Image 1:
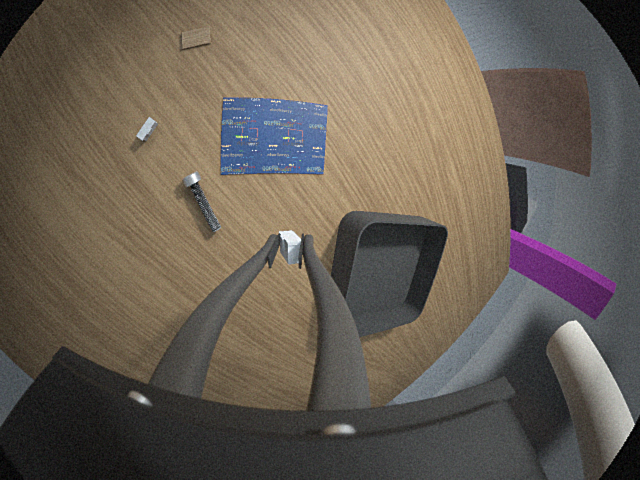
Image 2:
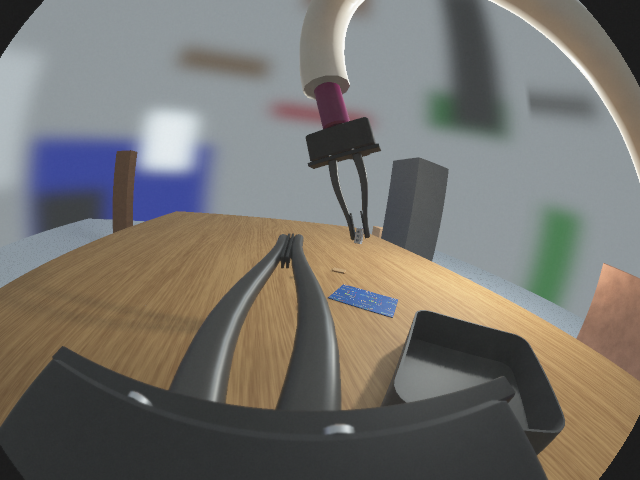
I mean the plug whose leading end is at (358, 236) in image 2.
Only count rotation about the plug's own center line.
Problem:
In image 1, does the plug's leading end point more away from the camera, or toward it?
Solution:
away

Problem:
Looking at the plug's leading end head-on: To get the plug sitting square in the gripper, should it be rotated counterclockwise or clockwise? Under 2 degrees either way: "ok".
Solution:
counterclockwise

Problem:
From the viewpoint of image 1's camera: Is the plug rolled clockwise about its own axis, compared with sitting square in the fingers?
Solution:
no

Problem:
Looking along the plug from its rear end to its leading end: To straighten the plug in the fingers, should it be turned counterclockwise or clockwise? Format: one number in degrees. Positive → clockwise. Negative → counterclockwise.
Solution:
20.9
